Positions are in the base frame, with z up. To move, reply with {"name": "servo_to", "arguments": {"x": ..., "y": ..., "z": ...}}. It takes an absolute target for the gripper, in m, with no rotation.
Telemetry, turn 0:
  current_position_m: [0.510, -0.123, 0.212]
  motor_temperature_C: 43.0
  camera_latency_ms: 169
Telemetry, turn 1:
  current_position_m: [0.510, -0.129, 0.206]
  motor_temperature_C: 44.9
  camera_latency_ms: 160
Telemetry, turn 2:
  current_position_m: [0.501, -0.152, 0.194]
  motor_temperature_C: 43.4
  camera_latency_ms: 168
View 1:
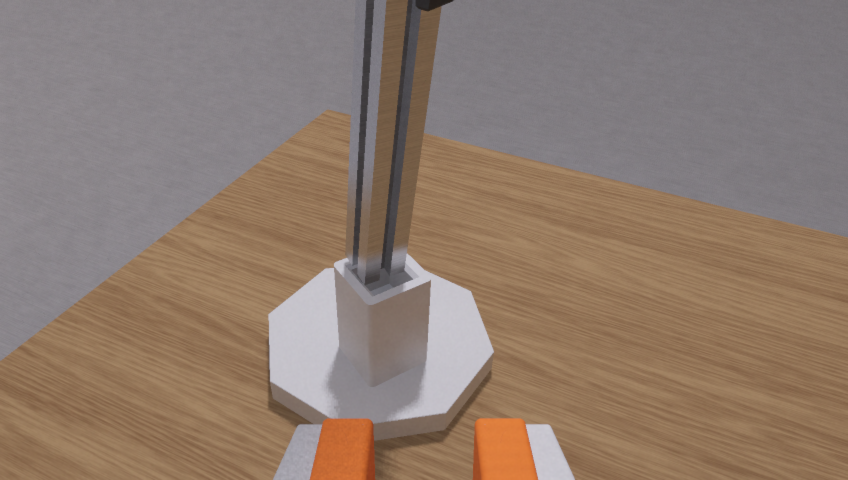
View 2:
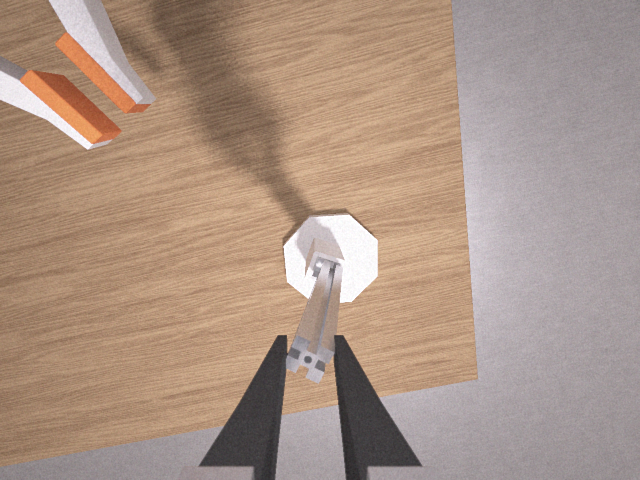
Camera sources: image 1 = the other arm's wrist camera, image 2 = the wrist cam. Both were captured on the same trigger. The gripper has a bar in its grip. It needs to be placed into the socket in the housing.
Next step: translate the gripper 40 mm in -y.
{"name": "servo_to", "arguments": {"x": 0.501, "y": -0.192, "z": 0.194}}

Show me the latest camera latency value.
168 ms

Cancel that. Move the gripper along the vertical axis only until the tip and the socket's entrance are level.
{"name": "servo_to", "arguments": {"x": 0.501, "y": -0.152, "z": 0.192}}
